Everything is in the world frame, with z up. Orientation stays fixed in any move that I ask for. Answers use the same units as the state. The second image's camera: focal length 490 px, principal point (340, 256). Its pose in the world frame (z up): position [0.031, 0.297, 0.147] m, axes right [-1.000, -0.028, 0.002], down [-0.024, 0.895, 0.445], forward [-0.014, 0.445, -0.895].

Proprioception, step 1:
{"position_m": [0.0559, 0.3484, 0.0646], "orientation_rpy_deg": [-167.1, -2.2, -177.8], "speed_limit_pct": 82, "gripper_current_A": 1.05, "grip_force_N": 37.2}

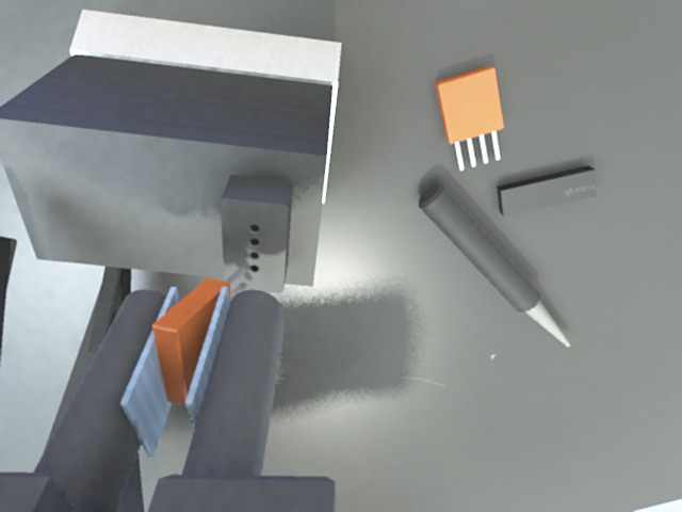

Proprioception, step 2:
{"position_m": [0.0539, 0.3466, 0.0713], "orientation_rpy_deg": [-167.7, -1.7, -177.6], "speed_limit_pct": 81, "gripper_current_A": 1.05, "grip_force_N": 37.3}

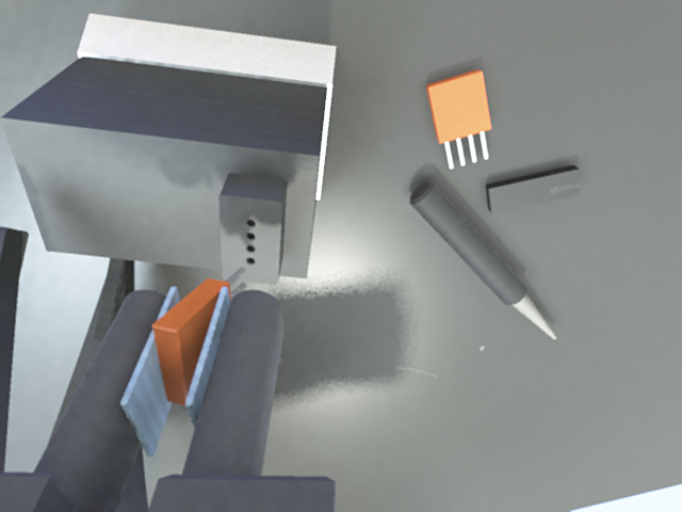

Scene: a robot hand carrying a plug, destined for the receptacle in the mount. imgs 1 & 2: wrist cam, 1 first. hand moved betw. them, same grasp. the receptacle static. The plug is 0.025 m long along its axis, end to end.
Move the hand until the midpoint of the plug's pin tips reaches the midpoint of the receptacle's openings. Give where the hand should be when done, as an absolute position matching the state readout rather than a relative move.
[0.0542, 0.3407, 0.0600]
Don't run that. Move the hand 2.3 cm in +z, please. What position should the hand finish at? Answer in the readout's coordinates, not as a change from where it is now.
[0.0539, 0.3466, 0.0943]
